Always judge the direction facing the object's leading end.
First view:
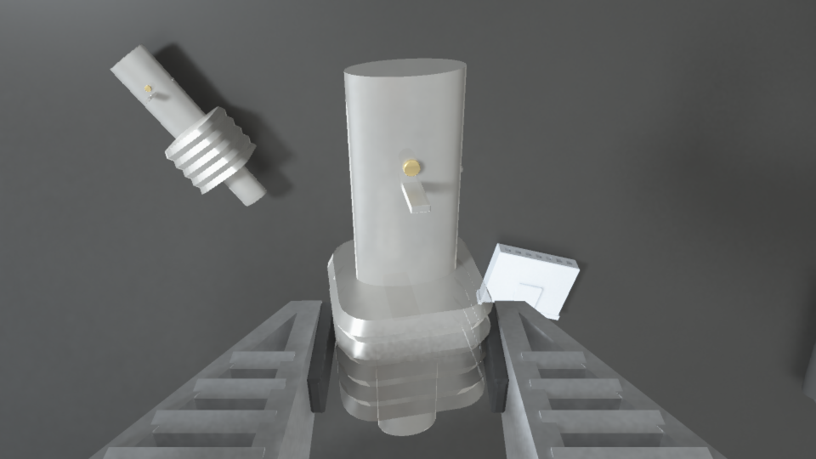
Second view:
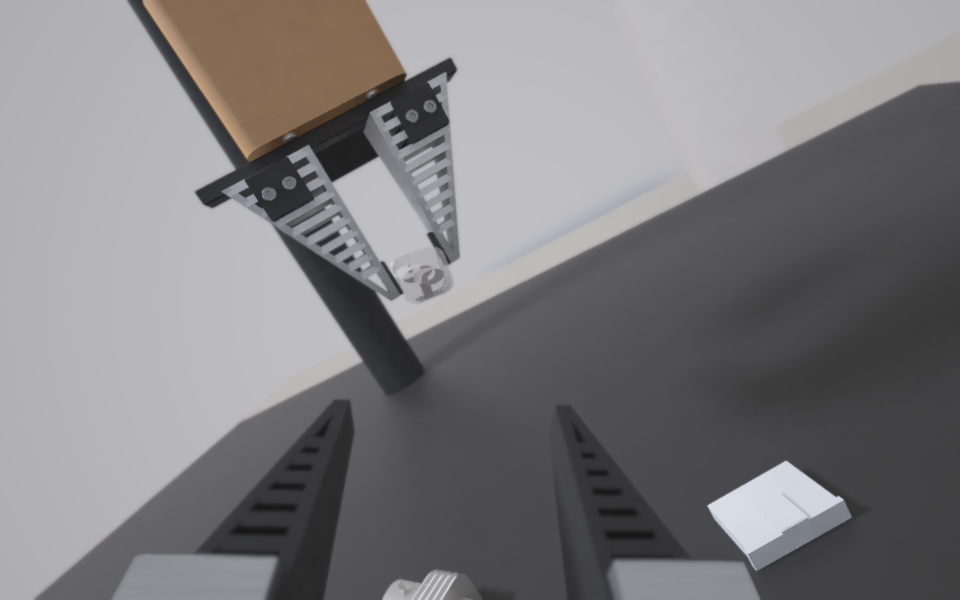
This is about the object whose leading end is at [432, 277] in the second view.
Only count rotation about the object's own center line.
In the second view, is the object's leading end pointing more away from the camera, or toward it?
Toward
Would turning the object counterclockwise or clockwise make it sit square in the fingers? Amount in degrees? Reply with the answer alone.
Counterclockwise, 10.9°
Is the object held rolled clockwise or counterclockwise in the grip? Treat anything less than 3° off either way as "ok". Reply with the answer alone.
Clockwise
